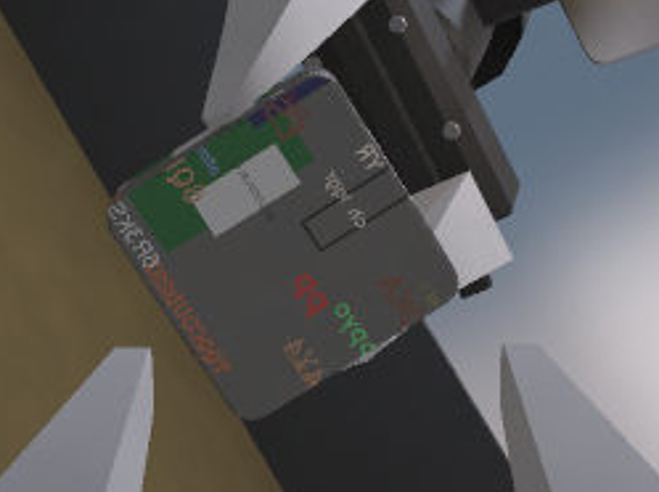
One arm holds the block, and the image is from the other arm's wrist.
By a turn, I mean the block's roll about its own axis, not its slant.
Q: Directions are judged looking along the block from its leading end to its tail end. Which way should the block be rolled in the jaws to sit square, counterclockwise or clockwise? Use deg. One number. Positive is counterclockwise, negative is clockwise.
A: -5

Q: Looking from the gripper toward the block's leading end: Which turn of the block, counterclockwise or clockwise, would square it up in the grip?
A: Counterclockwise

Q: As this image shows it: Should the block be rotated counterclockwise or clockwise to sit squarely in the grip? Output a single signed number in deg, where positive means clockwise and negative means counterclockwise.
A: 5
